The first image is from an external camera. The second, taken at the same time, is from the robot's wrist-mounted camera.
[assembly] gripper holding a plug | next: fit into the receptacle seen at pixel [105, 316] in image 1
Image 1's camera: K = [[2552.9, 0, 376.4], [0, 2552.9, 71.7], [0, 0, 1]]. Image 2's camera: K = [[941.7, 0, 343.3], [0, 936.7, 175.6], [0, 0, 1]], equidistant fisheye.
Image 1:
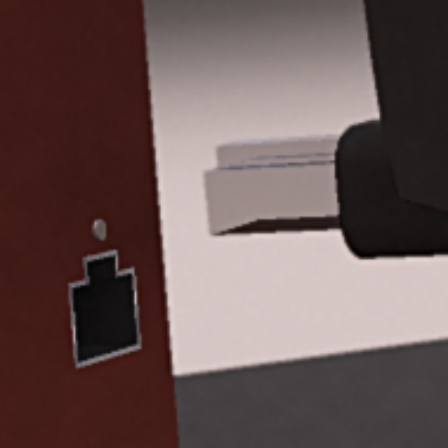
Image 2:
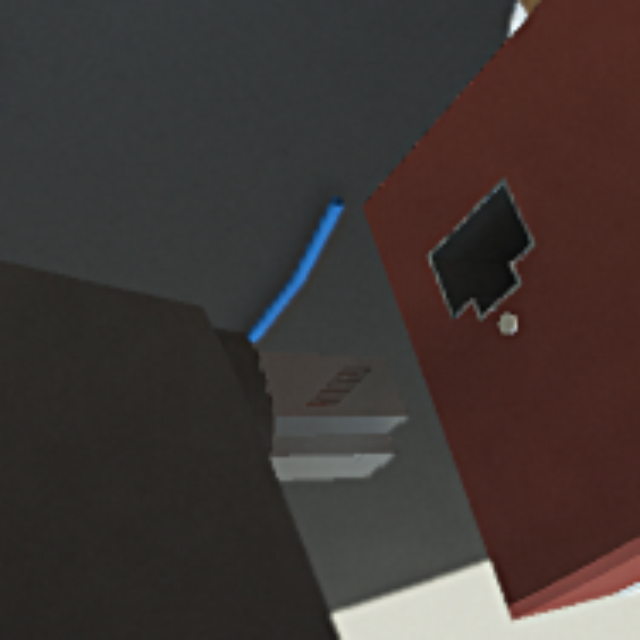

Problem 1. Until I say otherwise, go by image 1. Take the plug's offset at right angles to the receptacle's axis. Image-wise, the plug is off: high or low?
High
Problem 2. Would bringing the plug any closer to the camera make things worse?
No
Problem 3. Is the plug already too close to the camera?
No
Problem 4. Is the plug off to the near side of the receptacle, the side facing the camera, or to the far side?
far
